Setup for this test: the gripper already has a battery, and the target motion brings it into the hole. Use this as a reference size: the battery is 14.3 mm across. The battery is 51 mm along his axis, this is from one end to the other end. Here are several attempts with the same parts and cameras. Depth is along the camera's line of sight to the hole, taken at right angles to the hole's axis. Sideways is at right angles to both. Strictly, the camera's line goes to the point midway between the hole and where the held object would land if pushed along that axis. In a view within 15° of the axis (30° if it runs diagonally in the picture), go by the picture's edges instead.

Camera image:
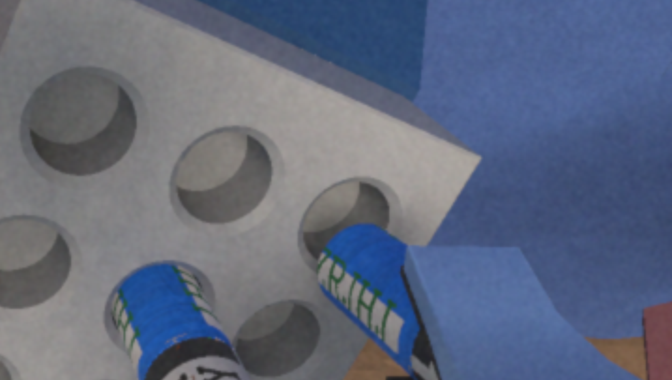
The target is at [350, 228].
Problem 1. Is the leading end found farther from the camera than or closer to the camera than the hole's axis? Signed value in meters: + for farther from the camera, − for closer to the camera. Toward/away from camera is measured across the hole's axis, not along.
0.0046

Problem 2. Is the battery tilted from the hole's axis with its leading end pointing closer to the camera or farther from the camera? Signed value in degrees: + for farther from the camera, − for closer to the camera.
7
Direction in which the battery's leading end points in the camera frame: [-0.29, -0.36, 0.89]
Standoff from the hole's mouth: 0.0025 m

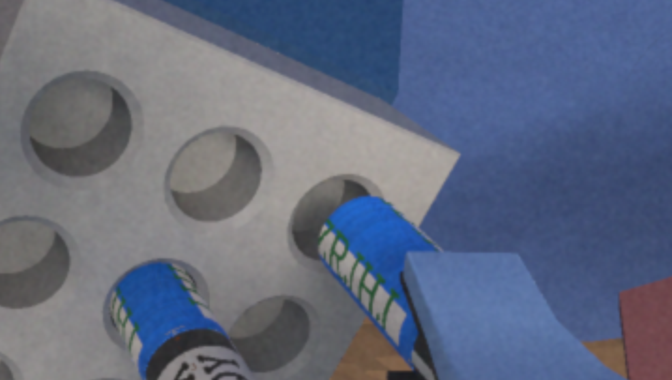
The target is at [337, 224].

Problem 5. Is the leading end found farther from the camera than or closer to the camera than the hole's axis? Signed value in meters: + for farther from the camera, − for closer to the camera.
-0.0013

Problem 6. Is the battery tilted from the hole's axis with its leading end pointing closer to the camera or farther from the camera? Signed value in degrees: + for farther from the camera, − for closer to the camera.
1
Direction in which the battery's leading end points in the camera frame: [-0.29, -0.48, 0.83]
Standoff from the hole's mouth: 0.0081 m

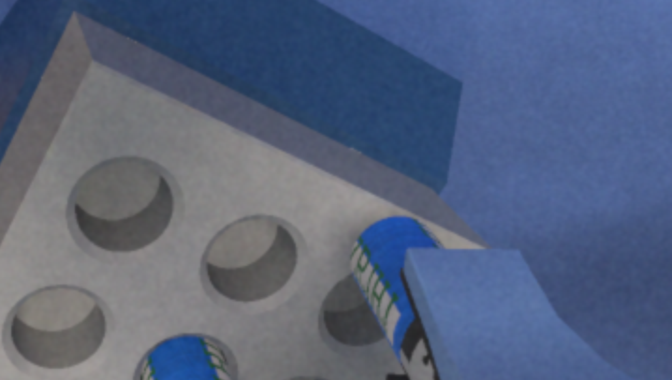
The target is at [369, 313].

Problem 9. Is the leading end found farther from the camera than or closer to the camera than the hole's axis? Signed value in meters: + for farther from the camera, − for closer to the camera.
-0.0088

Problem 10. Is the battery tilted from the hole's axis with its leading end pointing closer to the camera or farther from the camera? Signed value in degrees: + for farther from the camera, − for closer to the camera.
9
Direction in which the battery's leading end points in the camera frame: [-0.07, -0.40, 0.91]
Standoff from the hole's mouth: 0.0034 m
